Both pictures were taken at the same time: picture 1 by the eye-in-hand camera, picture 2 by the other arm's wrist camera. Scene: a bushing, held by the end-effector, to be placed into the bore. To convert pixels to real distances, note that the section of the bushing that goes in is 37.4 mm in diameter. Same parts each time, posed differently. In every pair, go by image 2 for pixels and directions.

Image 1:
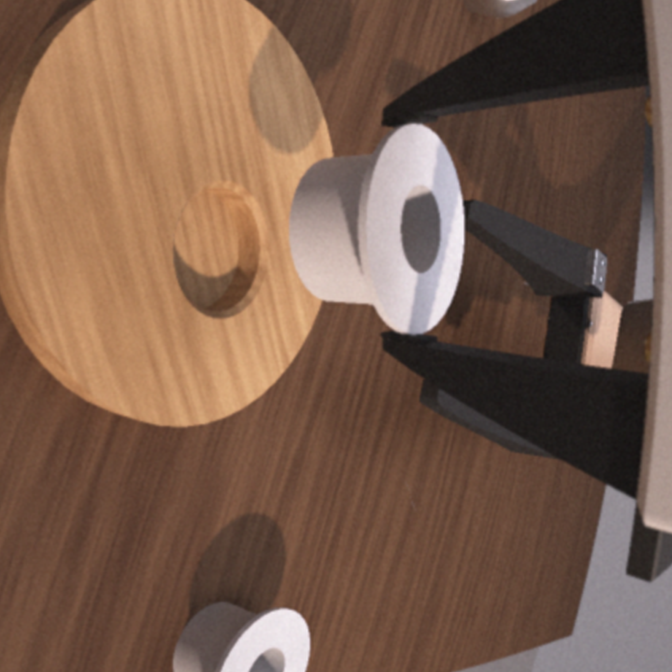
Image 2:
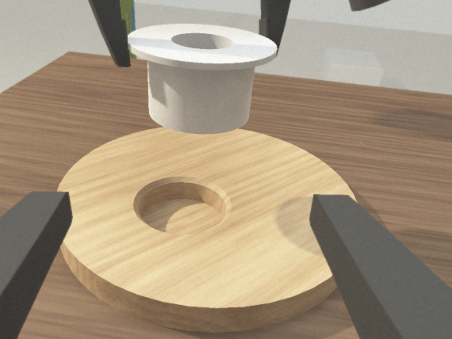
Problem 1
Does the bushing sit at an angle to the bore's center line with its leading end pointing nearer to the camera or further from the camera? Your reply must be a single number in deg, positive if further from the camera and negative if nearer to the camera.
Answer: -1

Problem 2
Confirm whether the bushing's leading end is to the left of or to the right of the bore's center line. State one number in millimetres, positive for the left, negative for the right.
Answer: -5.3

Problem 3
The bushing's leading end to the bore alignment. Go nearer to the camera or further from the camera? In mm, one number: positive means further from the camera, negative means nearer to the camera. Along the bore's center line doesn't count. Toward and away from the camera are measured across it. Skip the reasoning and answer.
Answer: -2.9

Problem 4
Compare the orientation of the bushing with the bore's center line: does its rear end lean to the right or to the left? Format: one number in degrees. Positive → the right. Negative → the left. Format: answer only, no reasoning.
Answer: 0
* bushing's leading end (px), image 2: (199, 112)

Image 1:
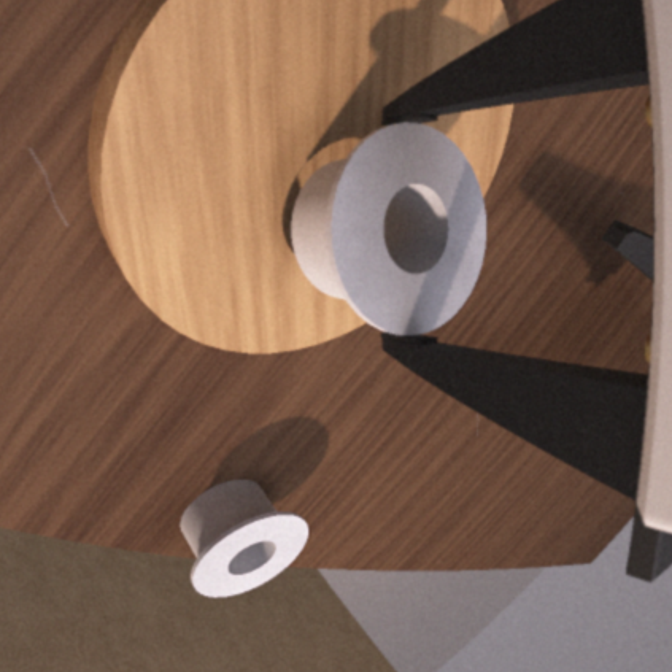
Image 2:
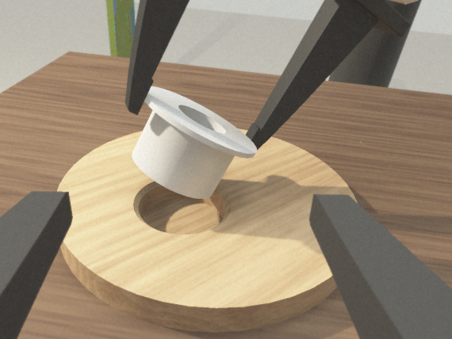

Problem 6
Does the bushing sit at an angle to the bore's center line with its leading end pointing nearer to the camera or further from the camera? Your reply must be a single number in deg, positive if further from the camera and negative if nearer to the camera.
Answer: -10

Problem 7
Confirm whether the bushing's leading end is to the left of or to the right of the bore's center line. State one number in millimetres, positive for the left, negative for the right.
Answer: 4.1

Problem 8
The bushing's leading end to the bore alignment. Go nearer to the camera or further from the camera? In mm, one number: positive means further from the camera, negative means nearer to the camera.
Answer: -5.2

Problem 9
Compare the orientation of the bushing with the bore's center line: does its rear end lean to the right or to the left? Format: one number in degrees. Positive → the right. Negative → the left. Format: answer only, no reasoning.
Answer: 26
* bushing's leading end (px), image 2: (173, 172)
